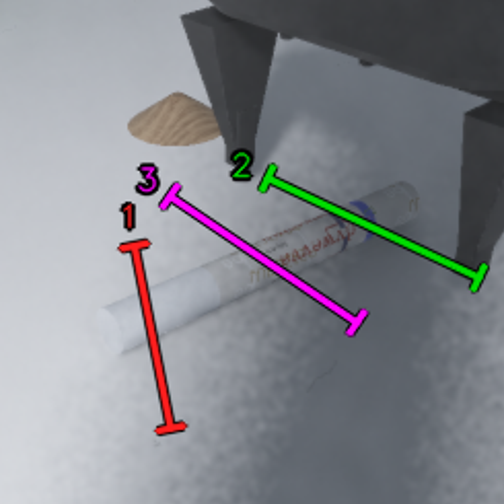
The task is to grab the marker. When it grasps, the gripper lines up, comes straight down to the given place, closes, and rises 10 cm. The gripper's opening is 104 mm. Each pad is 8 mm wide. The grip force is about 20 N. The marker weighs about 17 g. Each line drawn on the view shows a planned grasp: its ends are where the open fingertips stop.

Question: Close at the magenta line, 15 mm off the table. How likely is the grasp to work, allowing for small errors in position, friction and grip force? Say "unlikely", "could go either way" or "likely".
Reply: unlikely
